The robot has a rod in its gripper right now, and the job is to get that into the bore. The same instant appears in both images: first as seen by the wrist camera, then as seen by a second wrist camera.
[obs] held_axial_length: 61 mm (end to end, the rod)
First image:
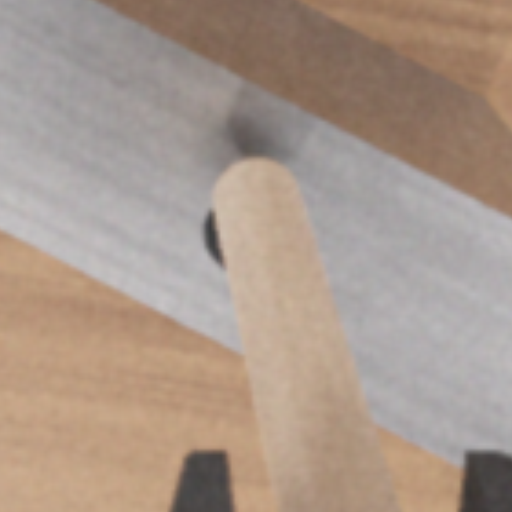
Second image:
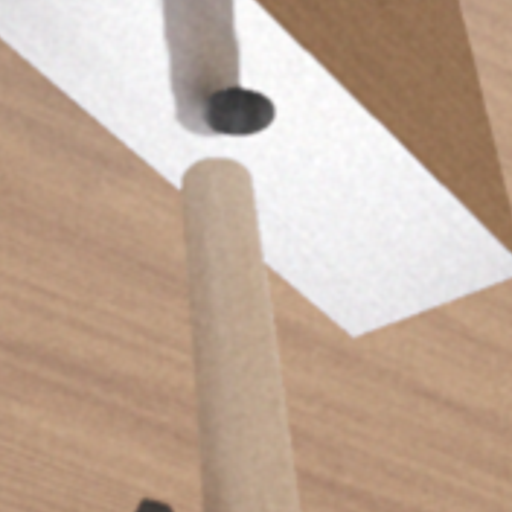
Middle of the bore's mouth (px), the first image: (245, 233)
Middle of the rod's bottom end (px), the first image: (256, 198)
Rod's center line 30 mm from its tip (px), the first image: (323, 454)
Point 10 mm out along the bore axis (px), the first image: (261, 286)
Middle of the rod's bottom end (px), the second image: (216, 182)
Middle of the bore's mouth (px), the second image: (239, 112)
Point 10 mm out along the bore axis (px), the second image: (243, 197)
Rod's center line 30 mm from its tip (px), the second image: (246, 471)
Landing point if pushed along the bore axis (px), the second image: (215, 143)
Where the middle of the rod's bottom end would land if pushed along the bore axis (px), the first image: (248, 176)
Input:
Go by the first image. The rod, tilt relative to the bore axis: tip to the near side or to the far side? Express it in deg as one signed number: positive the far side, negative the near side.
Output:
-7
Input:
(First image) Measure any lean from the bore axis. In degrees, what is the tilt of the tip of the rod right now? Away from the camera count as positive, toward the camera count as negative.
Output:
-7°
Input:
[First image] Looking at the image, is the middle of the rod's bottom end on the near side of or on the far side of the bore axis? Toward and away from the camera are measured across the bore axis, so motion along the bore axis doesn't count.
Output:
Near side
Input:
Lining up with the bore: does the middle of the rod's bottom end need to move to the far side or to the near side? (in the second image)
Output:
Near side
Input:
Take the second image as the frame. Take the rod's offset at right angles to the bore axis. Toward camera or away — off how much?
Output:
4 mm away from the camera.
